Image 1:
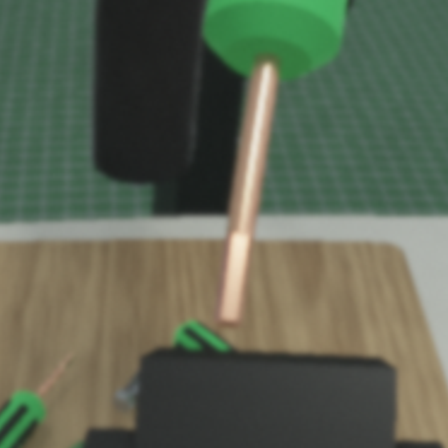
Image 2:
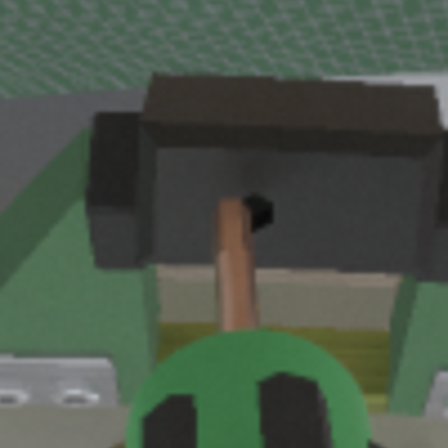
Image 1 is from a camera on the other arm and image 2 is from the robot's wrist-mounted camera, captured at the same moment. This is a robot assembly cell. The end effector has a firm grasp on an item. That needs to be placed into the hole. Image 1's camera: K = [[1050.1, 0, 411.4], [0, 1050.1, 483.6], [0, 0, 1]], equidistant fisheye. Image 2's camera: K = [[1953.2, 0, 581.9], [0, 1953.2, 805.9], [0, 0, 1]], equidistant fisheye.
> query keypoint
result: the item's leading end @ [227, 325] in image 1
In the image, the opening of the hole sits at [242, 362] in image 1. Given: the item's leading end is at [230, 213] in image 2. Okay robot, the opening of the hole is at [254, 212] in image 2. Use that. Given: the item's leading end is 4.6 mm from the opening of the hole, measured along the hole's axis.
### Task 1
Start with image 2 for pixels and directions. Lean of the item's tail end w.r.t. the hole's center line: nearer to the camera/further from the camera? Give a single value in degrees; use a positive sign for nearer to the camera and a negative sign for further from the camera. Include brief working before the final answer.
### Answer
Tip at [230, 213]
30 mm back along its center line: [244, 392]
If it were straight, that would be at [215, 368]
The difference has a component of 22.5 px further from the camera
At about 12.96 px/mm, that's 22.5 / 12.96 = 1.7 mm
Its tail end leans asin(1.7 / 30) = 3° that way, so its tip points nearer to the camera
=> -3

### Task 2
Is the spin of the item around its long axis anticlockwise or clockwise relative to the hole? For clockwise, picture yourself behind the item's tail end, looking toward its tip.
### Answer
Clockwise

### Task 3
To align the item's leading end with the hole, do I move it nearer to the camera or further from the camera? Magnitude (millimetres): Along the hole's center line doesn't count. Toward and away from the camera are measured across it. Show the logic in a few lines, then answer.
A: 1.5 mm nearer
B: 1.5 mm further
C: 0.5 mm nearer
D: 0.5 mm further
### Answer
Image 2: tip at [230, 213], hole at [254, 212]
Image 1: tip at [227, 325], hole at [242, 362]
Let g be the gap along the axis, d the offset away from image 2's camera, and s the offset to the right in image 2
s ≈ -1.9 mm
In image 2 it looks 0.2 mm out along the axis: 0.36 g + 0.93 d + 0.02 s = 0.2
In image 1 it looks 3.9 mm out along the axis: 0.96 g + 0.29 d + 0.02 s = 3.9
Solving: g = 4.6 mm, d = -1.5 mm
=> B
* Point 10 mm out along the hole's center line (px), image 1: [247, 274]
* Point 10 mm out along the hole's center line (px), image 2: [250, 256]
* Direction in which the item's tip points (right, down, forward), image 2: [-0.18, -0.67, 0.72]
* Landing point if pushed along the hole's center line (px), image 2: [232, 194]
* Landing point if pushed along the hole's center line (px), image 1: [224, 366]

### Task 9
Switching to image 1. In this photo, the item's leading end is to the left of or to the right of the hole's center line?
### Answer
Left

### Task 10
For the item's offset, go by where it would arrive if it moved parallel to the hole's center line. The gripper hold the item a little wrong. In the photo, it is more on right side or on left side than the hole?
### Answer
Left side

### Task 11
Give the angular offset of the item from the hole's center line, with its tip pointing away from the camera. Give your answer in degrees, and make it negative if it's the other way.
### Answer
4
